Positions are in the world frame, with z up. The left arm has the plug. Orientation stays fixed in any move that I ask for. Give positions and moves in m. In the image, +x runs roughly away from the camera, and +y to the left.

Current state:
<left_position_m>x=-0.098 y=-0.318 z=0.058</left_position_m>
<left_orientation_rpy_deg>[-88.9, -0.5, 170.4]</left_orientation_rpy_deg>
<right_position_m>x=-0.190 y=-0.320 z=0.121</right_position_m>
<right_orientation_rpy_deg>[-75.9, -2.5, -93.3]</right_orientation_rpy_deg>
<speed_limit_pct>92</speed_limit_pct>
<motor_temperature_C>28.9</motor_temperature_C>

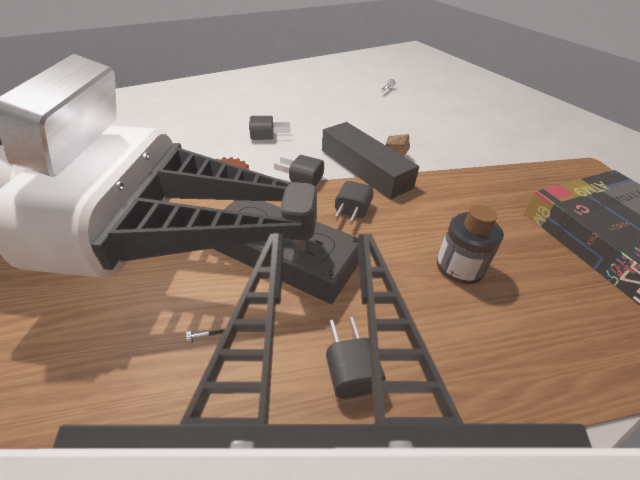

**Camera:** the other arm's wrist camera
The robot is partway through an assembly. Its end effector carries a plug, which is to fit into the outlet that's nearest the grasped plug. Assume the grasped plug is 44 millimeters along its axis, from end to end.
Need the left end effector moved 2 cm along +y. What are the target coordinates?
x=-0.098 y=-0.298 z=0.058
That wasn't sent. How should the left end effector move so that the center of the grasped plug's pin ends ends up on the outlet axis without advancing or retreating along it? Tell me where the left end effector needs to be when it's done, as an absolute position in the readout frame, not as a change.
x=-0.101 y=-0.327 z=0.058
